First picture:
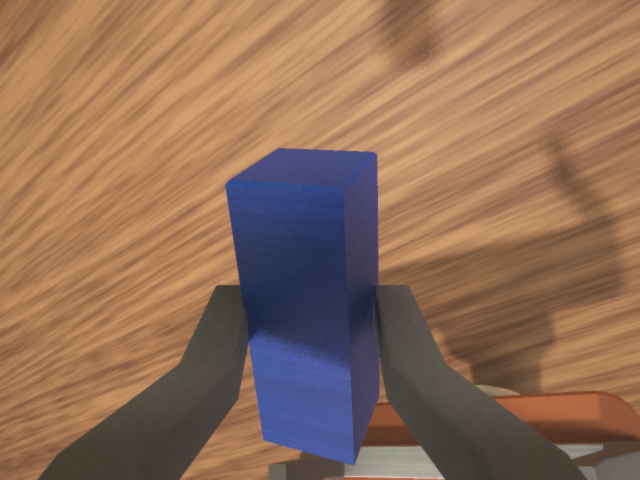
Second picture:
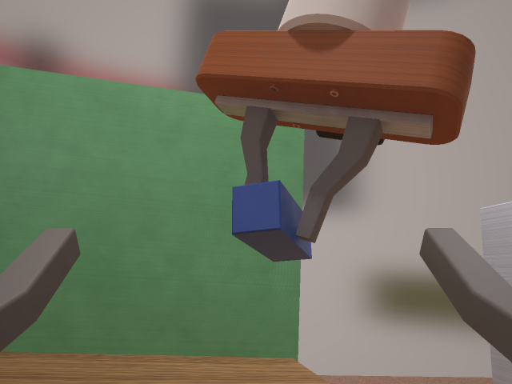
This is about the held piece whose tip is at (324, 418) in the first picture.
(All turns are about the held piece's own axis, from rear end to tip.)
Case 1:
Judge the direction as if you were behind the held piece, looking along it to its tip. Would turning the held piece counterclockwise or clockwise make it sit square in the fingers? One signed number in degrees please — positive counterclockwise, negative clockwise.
21

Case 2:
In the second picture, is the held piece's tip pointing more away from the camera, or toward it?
toward

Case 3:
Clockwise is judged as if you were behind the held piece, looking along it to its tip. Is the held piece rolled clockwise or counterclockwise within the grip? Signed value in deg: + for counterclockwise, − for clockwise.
-21
